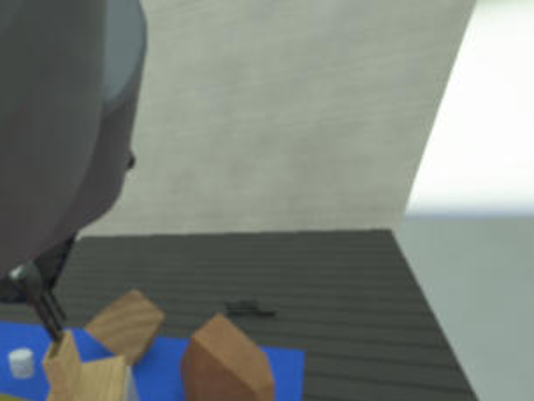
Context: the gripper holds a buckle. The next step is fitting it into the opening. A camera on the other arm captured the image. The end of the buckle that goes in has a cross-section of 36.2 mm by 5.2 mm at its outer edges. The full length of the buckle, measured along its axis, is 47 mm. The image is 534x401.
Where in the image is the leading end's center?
(61, 330)

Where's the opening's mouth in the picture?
(57, 345)

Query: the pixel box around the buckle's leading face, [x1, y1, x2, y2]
[53, 318, 68, 343]

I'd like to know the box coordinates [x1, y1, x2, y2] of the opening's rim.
[46, 332, 66, 360]

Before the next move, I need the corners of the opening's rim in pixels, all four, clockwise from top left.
(58, 334), (66, 332), (56, 358), (46, 360)

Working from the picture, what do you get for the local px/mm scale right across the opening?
1.6

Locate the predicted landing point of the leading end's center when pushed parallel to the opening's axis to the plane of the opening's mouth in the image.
(62, 333)

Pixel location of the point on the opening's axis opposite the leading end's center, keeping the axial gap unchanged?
(56, 342)

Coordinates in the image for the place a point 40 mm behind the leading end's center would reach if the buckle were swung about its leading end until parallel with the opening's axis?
(42, 271)

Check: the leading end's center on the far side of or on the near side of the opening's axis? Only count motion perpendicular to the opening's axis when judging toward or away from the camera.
far side

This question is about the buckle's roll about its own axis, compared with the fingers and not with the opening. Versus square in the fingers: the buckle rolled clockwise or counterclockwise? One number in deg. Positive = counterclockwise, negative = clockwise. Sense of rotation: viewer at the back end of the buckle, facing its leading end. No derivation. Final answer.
-19.3

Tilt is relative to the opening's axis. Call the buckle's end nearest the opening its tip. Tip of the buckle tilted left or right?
Right

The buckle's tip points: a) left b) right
b

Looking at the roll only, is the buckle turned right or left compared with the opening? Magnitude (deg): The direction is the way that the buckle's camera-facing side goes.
right, 0.5°
